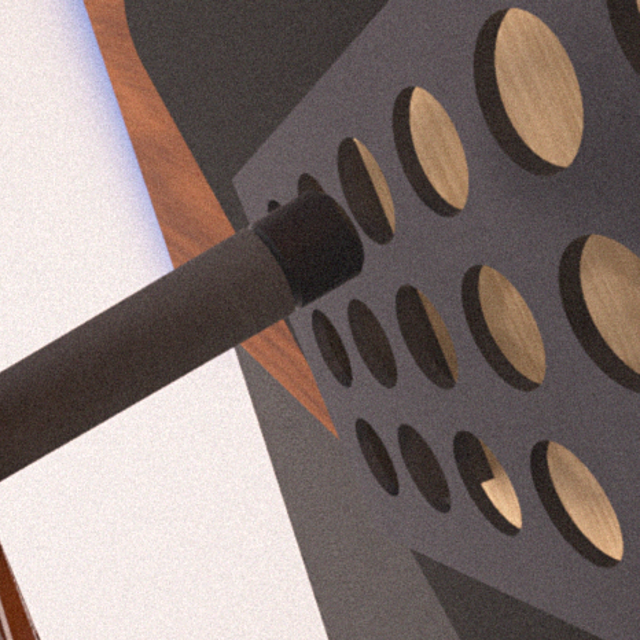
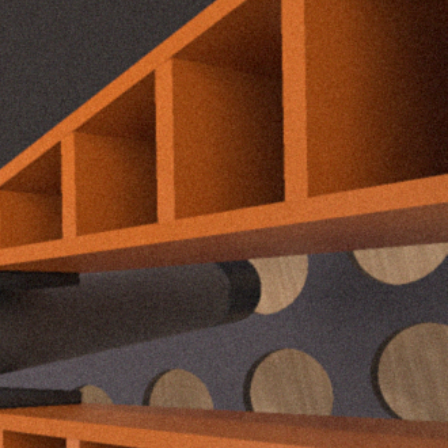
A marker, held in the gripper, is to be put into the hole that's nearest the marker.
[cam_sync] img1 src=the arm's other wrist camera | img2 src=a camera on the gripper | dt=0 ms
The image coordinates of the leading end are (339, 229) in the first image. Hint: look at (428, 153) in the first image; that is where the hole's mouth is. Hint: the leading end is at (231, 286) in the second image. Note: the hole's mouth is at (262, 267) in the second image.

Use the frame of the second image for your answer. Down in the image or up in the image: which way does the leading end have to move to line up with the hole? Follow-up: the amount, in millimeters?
up, 3.8 mm
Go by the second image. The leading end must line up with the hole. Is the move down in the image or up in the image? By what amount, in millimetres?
up, 3.8 mm
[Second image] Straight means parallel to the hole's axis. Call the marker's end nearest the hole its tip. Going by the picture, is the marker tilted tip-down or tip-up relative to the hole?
tip-up
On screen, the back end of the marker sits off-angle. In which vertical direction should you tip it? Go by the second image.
Up
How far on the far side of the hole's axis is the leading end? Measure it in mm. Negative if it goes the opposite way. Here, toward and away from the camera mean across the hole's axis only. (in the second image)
-4.6
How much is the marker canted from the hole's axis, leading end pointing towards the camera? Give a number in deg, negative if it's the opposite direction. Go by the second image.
-1.4
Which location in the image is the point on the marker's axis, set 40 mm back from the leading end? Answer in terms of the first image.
(72, 385)
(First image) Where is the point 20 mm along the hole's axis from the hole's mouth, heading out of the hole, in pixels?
(285, 213)
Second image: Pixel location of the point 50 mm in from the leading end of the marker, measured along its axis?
(31, 325)
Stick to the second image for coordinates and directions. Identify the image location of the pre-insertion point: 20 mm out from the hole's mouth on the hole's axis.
(194, 265)
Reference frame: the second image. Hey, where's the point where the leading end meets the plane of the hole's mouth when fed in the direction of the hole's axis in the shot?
(283, 288)
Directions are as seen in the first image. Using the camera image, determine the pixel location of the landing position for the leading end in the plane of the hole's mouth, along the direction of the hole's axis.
(453, 181)
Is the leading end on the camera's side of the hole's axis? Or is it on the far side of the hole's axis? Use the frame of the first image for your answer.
camera's side
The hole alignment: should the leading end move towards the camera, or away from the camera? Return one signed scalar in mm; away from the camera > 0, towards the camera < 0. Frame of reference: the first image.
+3.7
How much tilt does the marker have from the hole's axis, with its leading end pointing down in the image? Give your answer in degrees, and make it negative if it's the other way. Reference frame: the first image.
-7.8
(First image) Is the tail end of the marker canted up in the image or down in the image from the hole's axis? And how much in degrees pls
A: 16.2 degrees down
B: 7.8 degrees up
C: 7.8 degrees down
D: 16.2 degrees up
C
